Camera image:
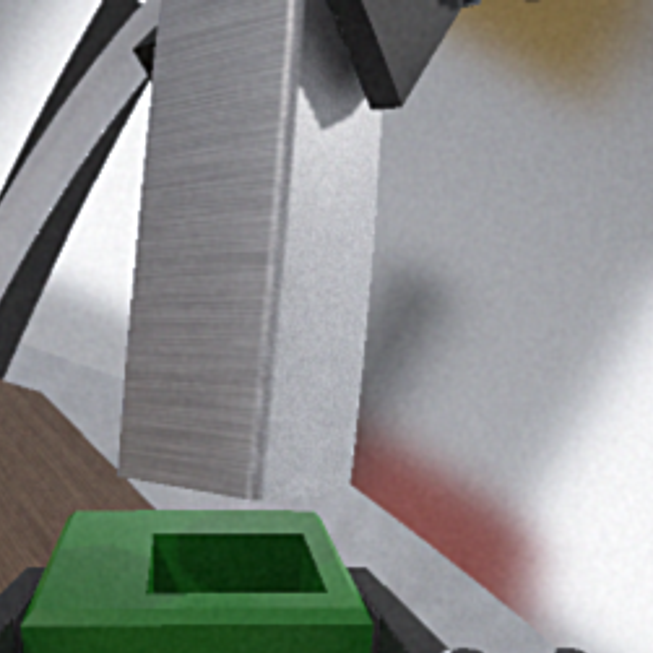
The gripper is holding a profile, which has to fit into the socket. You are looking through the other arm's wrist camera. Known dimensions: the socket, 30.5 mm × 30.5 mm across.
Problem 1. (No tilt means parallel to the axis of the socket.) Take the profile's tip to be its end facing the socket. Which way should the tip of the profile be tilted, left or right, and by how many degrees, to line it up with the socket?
Right, 4 degrees
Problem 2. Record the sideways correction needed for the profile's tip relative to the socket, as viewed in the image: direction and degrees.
Right, 4°
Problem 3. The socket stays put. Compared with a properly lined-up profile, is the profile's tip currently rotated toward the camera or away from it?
The tip is rotated 9° toward the camera.
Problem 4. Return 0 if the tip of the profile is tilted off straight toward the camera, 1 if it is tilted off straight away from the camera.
0
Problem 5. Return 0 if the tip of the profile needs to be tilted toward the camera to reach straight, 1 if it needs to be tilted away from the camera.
1
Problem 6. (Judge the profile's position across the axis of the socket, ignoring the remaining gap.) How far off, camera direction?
3.9 mm too close to the camera.
